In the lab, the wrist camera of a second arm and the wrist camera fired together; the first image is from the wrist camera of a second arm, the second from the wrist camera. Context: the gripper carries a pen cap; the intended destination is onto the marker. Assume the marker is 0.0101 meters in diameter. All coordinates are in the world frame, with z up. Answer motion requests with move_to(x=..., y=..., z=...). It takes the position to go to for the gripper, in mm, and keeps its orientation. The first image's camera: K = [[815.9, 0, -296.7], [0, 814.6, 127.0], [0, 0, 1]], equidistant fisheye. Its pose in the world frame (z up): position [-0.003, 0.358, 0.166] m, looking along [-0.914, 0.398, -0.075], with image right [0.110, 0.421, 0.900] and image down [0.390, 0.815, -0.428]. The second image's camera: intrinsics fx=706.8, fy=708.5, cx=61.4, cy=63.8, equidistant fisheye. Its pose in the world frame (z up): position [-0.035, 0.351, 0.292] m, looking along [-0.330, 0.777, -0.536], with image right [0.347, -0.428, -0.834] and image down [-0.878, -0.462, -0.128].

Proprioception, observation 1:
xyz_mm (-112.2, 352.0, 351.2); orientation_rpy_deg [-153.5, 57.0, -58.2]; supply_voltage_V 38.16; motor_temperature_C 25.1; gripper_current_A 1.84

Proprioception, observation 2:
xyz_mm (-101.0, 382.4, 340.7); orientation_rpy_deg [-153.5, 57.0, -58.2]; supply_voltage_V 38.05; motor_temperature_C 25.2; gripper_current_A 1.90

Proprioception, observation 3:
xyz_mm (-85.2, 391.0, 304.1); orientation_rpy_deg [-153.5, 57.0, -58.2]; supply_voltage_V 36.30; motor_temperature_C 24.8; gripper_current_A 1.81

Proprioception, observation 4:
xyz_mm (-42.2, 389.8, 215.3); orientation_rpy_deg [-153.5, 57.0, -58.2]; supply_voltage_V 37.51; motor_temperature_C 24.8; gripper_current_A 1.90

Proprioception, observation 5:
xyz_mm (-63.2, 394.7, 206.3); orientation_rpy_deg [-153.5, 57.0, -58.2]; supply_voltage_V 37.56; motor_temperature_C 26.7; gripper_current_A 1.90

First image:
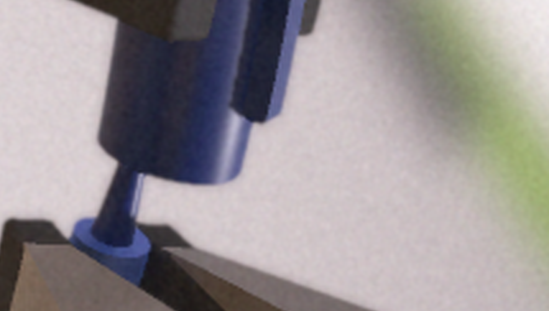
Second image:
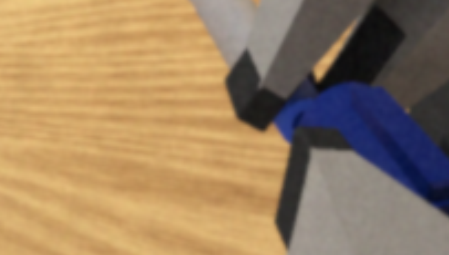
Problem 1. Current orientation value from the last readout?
[-153.5, 57.0, -58.2]
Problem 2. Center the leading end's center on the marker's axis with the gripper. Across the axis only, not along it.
move_to(x=-68.4, y=394.7, z=206.3)
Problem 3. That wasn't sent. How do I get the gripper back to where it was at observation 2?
move_to(x=-101.0, y=382.4, z=340.7)
